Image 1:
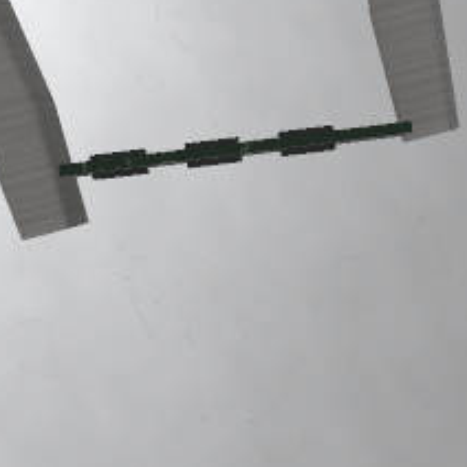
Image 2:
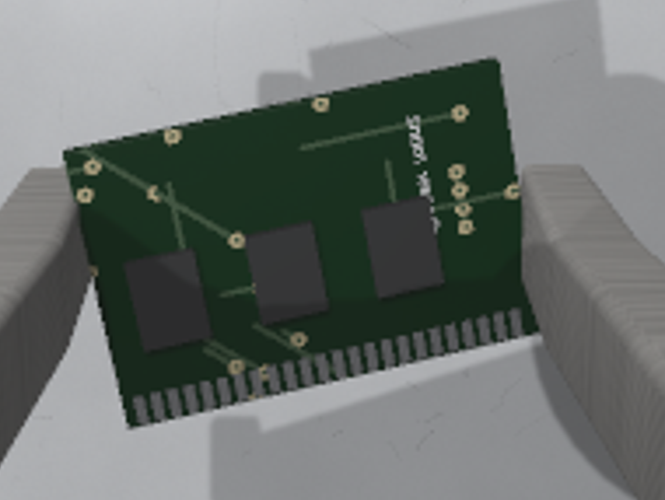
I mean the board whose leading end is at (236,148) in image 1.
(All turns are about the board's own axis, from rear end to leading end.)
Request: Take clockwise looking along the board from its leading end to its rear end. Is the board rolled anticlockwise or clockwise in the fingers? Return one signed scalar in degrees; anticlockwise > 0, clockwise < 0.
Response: -7

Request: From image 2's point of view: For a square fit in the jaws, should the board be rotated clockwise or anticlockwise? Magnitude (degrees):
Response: clockwise, 7°

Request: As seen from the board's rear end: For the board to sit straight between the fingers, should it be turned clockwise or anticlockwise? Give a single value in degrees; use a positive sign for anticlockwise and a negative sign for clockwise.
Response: -7
